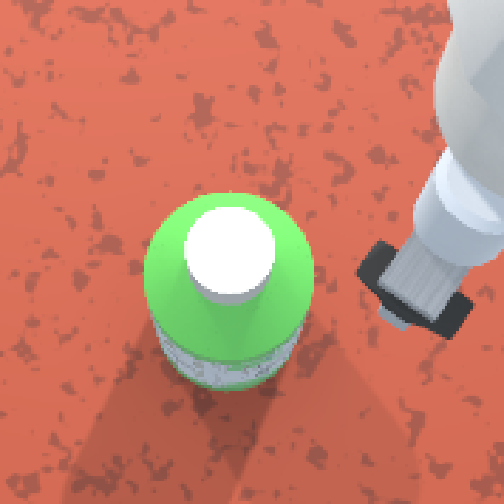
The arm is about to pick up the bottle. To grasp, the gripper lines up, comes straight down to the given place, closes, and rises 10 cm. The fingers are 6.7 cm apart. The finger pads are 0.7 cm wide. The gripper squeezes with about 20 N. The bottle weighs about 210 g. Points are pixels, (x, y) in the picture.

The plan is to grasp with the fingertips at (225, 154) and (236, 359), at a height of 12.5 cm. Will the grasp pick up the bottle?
Yes.
